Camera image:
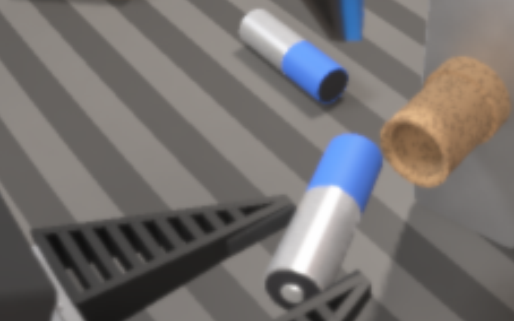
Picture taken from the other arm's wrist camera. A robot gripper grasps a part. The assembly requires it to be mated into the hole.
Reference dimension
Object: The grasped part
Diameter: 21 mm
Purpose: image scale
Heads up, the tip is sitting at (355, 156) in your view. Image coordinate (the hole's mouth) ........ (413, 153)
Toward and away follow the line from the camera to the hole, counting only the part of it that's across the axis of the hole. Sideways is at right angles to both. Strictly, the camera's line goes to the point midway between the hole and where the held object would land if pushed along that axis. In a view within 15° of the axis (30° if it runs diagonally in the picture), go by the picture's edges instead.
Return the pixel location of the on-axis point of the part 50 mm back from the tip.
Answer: (313, 249)

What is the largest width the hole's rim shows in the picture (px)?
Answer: 62 px

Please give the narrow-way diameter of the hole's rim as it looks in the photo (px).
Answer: 40 px

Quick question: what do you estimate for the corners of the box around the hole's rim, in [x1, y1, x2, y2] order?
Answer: [387, 126, 440, 178]

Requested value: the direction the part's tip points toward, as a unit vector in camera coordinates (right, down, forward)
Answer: [0.27, -0.53, 0.80]

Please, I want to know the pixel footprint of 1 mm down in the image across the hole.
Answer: 2.8

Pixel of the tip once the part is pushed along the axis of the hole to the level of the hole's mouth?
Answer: (374, 139)

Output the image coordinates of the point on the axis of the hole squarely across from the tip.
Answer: (395, 171)

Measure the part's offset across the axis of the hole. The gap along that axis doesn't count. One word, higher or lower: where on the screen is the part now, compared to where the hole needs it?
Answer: higher

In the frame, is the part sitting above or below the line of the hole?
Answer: Above

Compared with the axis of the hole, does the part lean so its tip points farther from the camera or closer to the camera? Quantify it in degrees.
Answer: farther, 13.5°

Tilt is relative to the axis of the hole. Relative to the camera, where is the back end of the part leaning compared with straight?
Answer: Toward the camera

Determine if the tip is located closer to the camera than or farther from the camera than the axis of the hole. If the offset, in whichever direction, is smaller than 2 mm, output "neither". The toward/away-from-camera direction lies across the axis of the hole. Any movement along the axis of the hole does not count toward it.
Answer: farther

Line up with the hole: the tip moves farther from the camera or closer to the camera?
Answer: closer
